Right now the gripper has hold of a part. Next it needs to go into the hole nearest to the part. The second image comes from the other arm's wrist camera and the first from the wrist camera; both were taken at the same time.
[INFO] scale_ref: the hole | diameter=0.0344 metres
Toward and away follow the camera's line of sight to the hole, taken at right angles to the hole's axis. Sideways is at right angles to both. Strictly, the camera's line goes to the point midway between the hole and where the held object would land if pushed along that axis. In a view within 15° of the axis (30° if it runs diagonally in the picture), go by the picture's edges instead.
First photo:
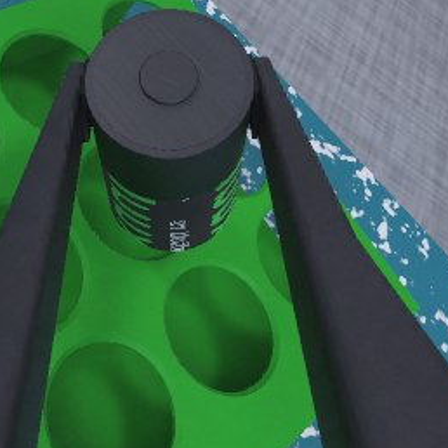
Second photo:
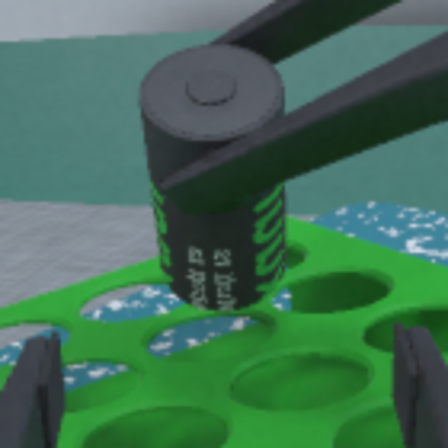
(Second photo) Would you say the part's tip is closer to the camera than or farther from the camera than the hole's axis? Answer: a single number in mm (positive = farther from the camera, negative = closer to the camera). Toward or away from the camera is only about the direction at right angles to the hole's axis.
-0.8
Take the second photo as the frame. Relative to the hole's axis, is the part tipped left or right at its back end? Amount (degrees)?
Right, 2 degrees
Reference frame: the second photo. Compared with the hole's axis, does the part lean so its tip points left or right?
Left
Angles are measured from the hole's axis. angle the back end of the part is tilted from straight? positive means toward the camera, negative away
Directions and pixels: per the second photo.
+31°
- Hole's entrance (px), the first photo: (136, 197)
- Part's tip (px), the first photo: (171, 189)
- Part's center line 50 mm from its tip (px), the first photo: (169, 104)
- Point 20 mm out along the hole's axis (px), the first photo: (171, 166)
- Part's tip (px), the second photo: (223, 263)
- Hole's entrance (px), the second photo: (209, 332)
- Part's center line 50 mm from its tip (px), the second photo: (213, 124)
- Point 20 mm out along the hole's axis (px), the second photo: (199, 263)
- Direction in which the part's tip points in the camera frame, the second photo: [0.10, 0.58, 0.81]
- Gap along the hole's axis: 19.3 mm
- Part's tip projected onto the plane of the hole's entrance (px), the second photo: (232, 330)
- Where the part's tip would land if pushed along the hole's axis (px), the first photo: (137, 218)
